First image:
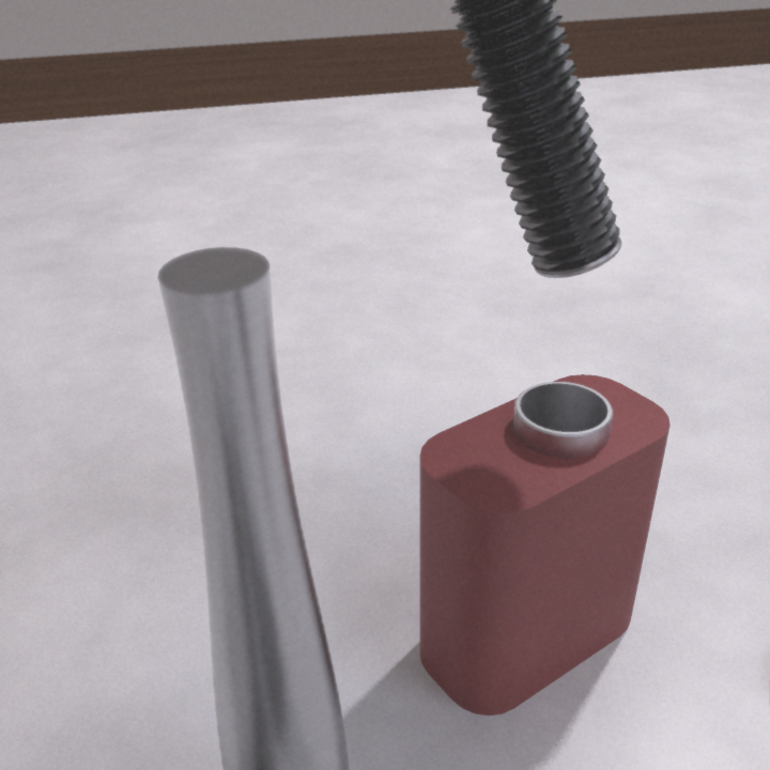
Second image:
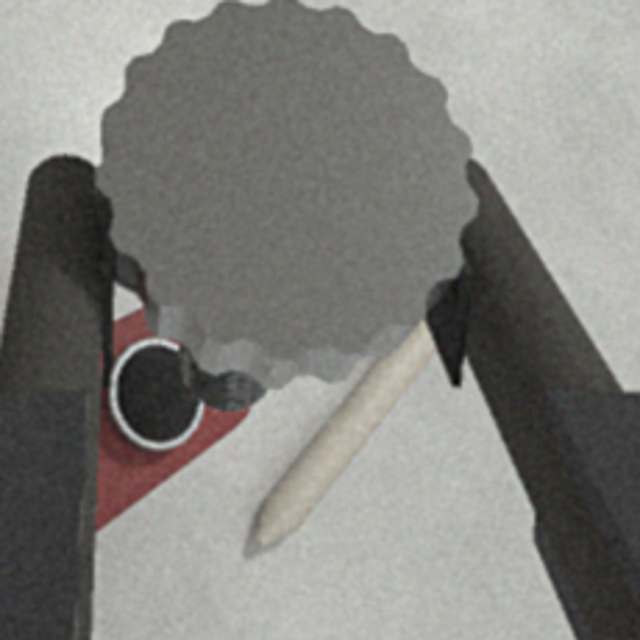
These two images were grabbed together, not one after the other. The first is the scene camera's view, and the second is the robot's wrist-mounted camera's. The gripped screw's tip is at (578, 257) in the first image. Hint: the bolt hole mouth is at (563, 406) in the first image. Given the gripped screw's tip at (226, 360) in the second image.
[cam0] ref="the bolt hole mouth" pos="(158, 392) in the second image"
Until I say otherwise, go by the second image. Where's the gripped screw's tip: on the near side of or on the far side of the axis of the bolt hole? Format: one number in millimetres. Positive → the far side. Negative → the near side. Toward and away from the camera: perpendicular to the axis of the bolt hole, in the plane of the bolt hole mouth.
+0.5
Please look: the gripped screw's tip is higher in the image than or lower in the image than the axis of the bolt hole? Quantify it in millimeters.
1.7 mm higher
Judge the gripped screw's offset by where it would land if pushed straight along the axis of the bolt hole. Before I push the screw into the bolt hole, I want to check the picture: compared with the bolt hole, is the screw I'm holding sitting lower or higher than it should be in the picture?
higher
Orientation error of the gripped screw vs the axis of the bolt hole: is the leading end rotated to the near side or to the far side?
far side
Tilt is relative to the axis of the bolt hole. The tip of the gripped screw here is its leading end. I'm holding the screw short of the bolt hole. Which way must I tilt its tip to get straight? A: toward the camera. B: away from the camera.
A
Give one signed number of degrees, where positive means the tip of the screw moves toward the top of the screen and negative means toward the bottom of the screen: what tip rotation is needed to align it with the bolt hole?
11
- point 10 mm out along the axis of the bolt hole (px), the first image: (567, 371)
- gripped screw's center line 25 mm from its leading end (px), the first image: (546, 149)
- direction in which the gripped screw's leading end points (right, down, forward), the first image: [0.37, 0.81, 0.45]
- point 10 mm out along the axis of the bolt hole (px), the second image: (174, 387)
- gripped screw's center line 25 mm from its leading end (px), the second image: (236, 328)
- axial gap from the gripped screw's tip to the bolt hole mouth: 38.2 mm
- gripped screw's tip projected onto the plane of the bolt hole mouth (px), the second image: (158, 384)
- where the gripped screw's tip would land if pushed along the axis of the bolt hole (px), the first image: (561, 402)
